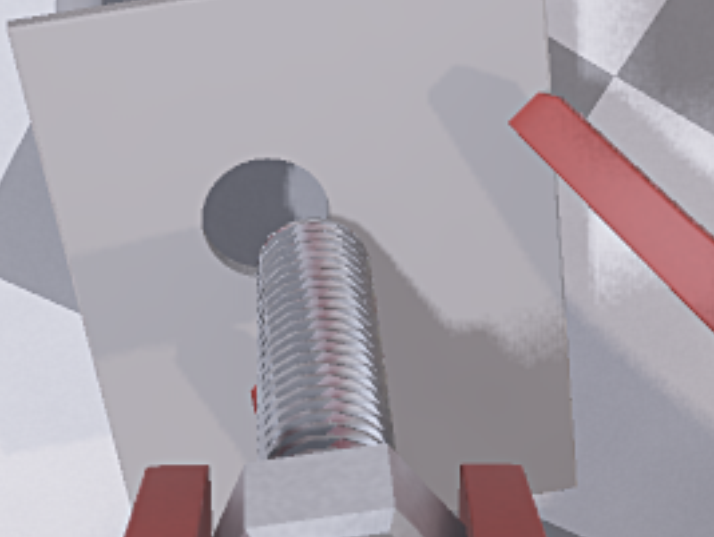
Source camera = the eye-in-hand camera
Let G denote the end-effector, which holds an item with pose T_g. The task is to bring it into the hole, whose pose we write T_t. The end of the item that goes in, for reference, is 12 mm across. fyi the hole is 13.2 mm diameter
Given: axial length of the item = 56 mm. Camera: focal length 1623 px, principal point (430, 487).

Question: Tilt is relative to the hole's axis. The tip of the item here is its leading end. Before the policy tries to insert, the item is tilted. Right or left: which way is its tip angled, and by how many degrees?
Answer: Right, 5 degrees
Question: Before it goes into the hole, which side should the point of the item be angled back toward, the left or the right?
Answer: It should be angled back toward the left.
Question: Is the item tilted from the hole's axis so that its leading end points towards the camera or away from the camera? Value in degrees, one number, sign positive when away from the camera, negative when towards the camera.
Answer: -1
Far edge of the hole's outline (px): (280, 276)
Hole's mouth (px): (266, 219)
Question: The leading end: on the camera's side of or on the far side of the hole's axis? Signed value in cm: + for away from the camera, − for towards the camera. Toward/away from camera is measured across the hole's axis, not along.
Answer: +0.50
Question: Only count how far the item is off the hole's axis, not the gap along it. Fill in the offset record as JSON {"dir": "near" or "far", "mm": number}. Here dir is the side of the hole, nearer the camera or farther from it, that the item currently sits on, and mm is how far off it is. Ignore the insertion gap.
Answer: {"dir": "far", "mm": 5.0}
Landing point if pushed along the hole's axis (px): (310, 255)
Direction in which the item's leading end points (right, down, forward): [-0.09, -0.58, 0.81]
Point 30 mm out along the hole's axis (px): (298, 362)
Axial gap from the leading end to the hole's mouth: 0.30 cm
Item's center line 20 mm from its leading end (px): (320, 370)
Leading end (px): (313, 267)
